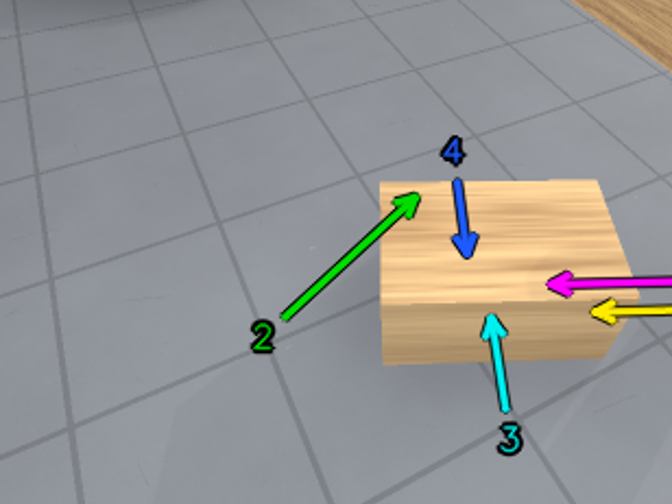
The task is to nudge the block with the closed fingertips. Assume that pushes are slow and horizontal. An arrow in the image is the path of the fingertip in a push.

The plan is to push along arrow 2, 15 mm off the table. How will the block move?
It slides, and turns clockwise by about 25° (seen from above).
